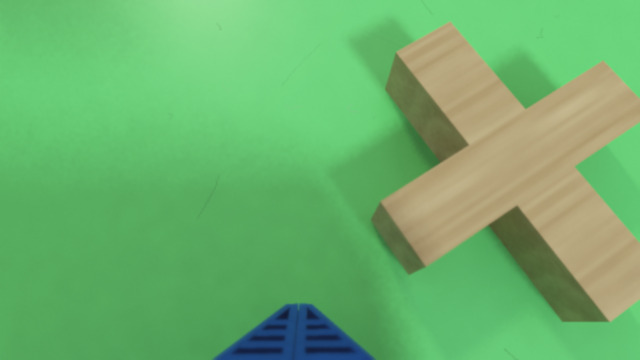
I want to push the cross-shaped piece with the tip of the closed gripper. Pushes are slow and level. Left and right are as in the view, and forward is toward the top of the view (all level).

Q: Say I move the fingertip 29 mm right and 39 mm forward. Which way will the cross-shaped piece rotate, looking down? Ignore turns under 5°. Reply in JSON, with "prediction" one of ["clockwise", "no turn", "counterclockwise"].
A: {"prediction": "clockwise"}
